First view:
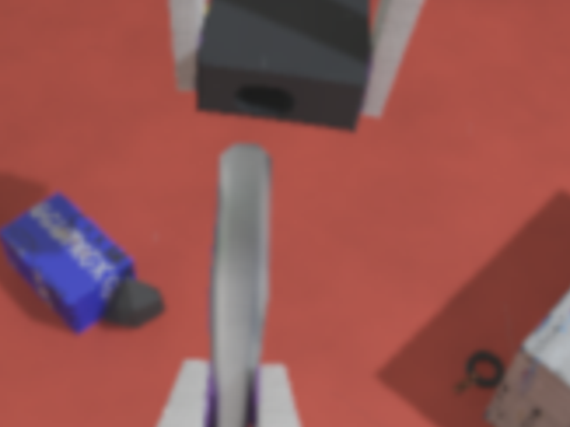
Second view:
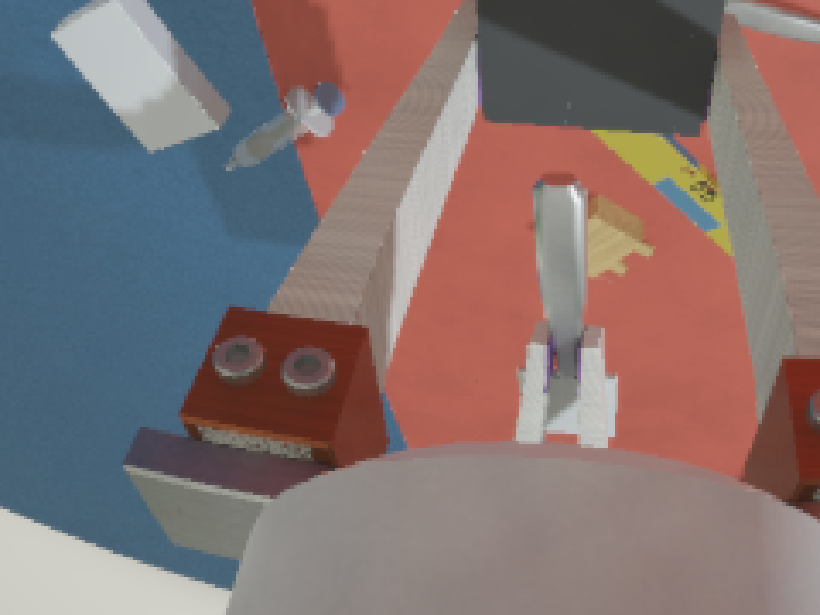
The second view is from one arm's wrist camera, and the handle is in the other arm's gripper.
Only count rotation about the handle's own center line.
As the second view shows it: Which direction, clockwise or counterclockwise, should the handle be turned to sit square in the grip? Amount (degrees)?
0°
